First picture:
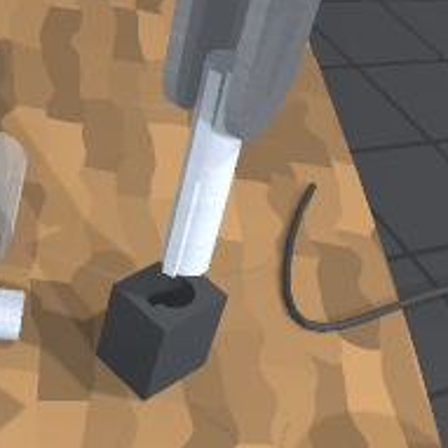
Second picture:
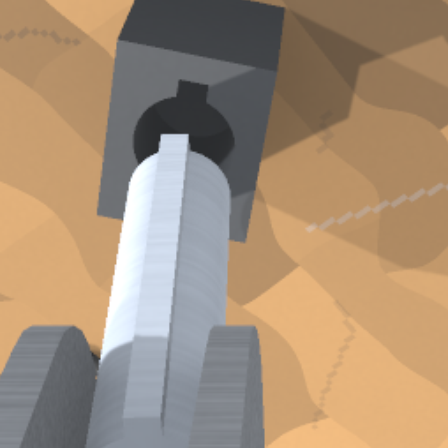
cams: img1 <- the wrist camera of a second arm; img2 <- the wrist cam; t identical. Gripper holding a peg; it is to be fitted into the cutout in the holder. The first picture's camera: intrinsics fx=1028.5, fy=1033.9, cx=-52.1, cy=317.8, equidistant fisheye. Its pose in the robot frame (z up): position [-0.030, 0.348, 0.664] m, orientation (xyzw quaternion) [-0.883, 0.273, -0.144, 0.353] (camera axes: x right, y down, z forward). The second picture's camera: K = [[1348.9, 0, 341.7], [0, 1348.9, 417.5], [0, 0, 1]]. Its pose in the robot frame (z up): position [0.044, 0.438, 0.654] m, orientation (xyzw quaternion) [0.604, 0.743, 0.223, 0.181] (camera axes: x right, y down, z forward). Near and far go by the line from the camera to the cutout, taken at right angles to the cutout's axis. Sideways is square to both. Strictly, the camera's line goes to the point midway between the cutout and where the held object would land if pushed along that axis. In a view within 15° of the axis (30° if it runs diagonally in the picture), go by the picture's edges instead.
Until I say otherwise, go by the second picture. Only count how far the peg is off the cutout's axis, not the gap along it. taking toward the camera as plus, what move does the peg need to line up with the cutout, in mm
+2.4 mm

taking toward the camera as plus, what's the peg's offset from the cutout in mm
-2.4 mm

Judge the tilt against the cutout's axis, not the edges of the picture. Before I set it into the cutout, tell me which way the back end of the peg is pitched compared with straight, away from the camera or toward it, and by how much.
Away from the camera by 3°

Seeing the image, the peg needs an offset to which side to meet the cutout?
The left

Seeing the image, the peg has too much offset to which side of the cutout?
The right

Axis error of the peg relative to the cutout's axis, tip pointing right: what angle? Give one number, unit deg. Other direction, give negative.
-4

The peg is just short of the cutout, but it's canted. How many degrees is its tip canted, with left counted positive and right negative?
+4°

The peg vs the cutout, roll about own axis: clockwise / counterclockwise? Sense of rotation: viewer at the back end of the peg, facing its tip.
Counterclockwise

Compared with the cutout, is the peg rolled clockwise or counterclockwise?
Counterclockwise

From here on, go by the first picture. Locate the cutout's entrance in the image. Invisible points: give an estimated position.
[171, 290]

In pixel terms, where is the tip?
[184, 260]

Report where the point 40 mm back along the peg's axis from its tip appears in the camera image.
[230, 75]

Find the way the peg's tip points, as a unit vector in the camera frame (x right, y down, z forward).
[-0.07, 0.76, 0.65]

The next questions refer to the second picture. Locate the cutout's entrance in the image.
[184, 145]

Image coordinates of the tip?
[179, 195]

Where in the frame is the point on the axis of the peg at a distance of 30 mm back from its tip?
[160, 382]

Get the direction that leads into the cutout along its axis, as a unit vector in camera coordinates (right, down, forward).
[0.00, -0.55, 0.83]

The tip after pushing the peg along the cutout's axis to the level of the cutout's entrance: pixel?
[185, 170]

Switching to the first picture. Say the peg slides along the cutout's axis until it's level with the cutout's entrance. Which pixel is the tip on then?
[177, 283]
